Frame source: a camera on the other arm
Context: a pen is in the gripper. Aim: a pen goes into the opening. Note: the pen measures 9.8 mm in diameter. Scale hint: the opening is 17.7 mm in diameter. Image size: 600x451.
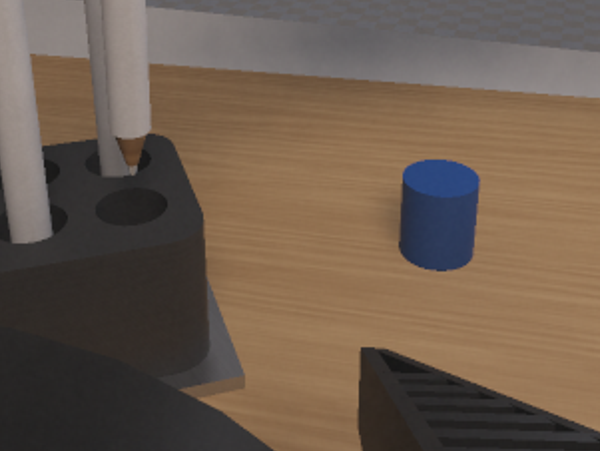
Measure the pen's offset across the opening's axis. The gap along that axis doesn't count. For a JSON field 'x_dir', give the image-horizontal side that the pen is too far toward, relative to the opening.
right
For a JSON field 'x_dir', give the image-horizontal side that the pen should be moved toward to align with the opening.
left
